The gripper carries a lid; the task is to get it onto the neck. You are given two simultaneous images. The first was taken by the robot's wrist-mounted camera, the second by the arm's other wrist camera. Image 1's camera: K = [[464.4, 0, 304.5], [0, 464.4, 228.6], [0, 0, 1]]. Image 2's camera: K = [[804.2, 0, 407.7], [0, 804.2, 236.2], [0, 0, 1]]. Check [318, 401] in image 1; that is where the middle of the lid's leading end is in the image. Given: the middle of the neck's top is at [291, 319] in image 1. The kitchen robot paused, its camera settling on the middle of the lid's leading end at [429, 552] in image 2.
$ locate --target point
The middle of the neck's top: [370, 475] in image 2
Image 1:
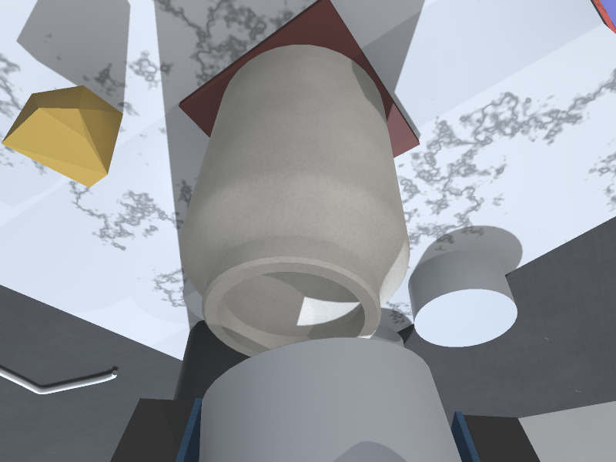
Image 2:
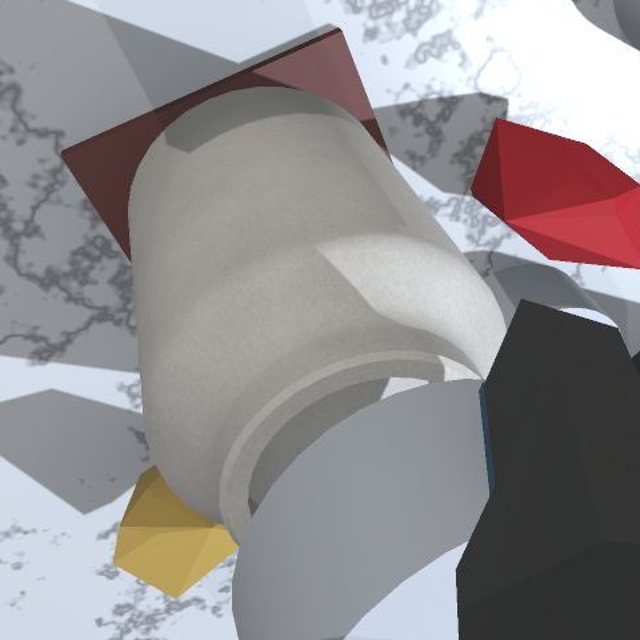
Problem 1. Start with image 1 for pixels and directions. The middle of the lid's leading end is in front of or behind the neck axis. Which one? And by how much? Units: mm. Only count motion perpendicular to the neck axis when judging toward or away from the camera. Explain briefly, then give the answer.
Image 1: leading end at [318, 401], neck at [291, 319]
Image 2: leading end at [429, 552], neck at [370, 475]
Let g be the gap along the axis, d the offset away from image 1's camera, and s the offset to the right in image 1
s ≈ 8.5 mm
In image 1 it looks 20.9 mm out along the axis: 0.82 g + 0.57 d - 0.02 s = 20.9
In image 2 it looks 4.1 mm across the axis (right is positive): 0.85 d + 0.53 s = 4.1
Solving: g = 26.0 mm, d = -0.5 mm
So: 0.5 mm in front
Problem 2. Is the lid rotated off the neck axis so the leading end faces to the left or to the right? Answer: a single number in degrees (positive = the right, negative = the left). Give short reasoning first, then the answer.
Leading end at [318, 401]
10 mm back along its center line: [324, 439]
If it were straight, that would be at [318, 440]
The difference has a component of 5.9 px to the right
At about 4.01 px/mm, that's 5.9 / 4.01 = 1.5 mm
Its rear end leans asin(1.5 / 10) = 9° that way, so its leading end points to the left
So: -9
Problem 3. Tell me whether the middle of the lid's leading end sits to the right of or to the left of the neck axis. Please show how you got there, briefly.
Leading end at [318, 401], neck at [291, 319]
Gap along the axis ≈ 25.9 mm
Pushed straight on, it lands at [318, 319]
Its miss has a component of 27.8 px to the right
Scale that way ≈ 3.27 px/mm
Offset = 27.8 / 3.27 = 8.5 mm
So: right
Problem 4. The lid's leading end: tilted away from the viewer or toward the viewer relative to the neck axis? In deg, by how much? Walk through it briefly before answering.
If it were straight, the lid would be seen about 65° from end-on
It's seen about 65° from end-on
Its rear end leans 65 - 65 = 0°
So: 0 deg
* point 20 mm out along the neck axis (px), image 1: [287, 380]
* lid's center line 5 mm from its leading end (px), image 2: [442, 575]
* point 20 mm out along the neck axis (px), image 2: [404, 561]
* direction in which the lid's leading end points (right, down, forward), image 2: [-0.35, -0.33, 0.88]
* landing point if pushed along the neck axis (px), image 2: [380, 440]
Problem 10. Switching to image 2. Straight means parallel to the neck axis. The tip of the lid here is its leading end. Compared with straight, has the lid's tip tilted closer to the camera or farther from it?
Farther from the camera.
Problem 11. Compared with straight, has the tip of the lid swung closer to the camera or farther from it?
farther
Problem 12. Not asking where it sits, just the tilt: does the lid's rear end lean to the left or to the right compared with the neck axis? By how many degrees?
4 deg right
